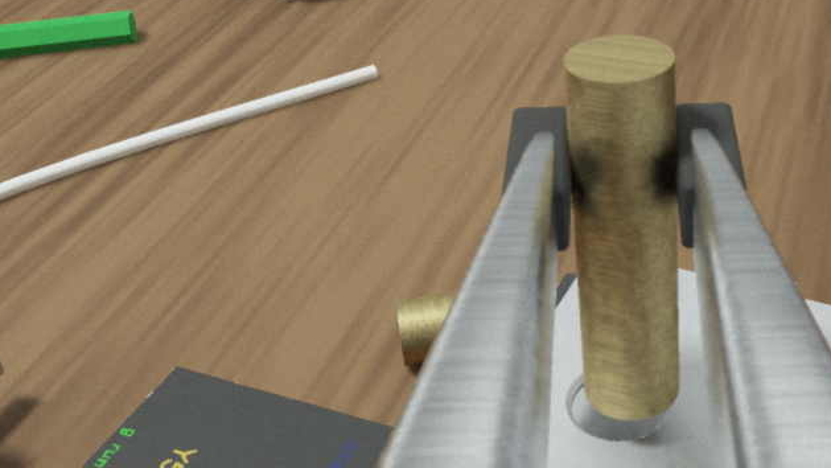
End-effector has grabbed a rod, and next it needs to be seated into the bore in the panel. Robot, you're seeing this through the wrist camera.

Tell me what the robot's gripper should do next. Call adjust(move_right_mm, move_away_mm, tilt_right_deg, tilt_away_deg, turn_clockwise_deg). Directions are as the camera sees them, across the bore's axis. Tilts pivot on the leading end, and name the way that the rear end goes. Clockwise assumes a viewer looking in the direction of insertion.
adjust(-2.1, 2.2, 1, -4, 0)
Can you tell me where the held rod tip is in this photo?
x=631, y=386
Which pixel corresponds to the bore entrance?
x=618, y=400
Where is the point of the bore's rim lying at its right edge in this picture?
x=666, y=399
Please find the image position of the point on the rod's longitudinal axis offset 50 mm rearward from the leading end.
x=620, y=95
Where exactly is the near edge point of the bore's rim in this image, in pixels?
x=619, y=437
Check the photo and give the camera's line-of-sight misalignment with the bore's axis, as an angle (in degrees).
44°
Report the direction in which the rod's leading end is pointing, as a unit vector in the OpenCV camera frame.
[0.05, 0.89, 0.45]
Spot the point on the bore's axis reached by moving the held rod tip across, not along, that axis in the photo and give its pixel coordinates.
x=617, y=376
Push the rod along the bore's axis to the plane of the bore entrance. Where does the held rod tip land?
x=632, y=410
